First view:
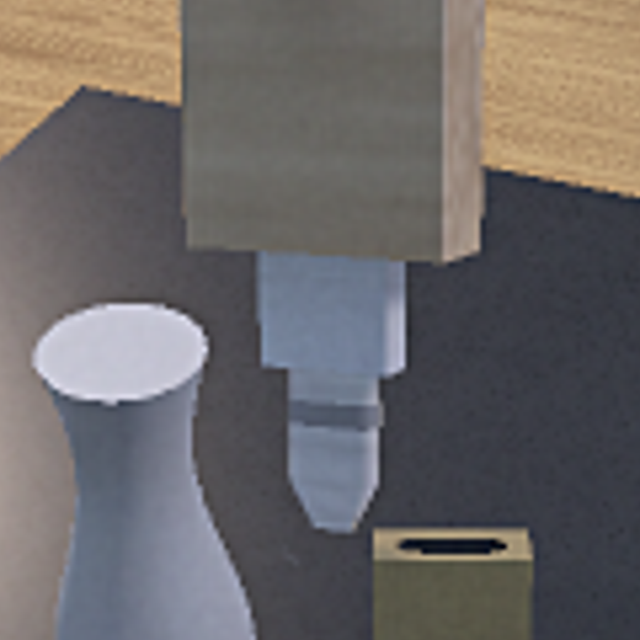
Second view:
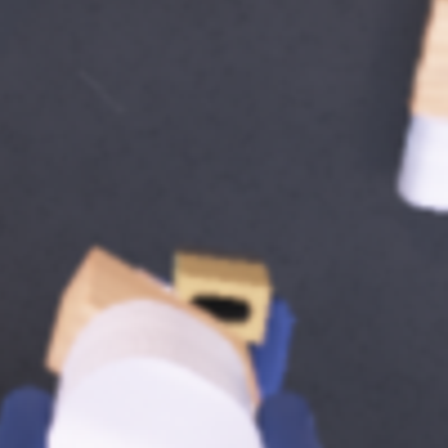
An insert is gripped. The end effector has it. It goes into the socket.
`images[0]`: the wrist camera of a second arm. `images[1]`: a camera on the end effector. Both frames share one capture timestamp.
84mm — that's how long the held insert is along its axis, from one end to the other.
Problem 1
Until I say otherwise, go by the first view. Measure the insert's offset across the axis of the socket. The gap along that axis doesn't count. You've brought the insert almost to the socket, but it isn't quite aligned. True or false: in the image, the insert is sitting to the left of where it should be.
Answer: True
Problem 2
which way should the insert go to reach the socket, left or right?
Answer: right
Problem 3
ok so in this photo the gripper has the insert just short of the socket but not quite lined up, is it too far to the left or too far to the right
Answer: too far to the left
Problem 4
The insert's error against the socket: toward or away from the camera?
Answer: Away
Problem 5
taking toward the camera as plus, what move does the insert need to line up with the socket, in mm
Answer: +2.3 mm
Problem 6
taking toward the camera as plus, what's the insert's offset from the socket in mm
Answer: -2.3 mm
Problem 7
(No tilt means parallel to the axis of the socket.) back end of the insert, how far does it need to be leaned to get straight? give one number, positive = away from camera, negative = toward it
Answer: -2°
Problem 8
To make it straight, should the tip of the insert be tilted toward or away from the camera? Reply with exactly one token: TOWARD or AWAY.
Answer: AWAY
